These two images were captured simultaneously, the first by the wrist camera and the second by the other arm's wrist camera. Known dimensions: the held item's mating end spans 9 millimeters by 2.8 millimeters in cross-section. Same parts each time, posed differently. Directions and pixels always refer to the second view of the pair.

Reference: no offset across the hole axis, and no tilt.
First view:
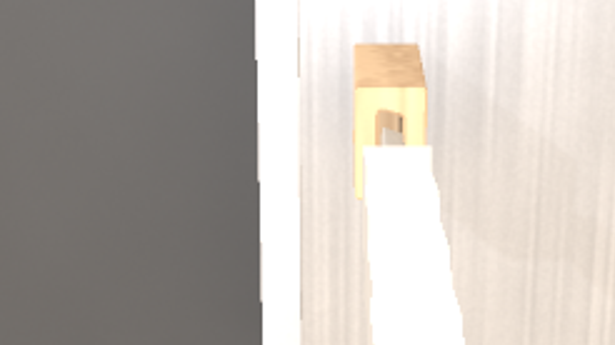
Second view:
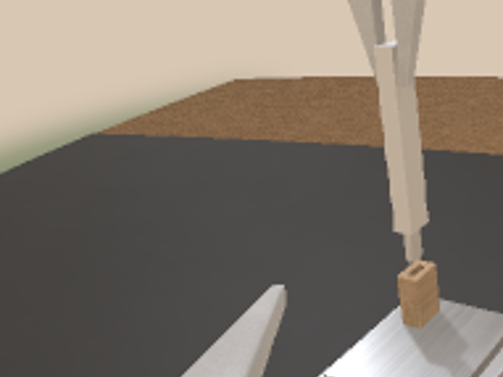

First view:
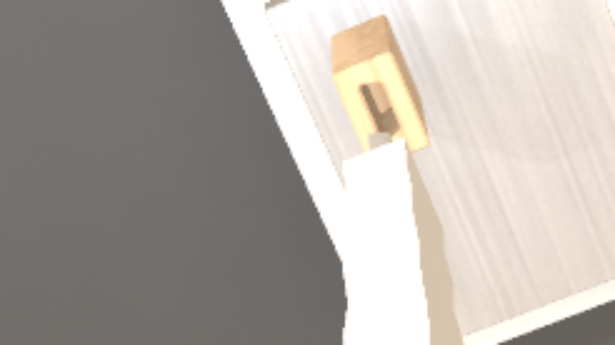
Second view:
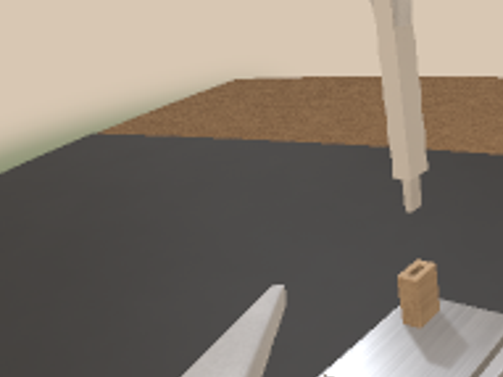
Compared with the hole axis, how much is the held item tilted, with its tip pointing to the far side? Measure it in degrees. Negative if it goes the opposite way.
-1
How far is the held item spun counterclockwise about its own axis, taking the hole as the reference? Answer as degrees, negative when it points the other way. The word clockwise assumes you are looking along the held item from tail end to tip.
0
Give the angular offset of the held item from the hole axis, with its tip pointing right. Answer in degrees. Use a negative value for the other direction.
0
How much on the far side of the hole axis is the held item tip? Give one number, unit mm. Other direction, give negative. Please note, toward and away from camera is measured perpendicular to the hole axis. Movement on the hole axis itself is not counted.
1
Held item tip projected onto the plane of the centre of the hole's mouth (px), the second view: (420, 268)
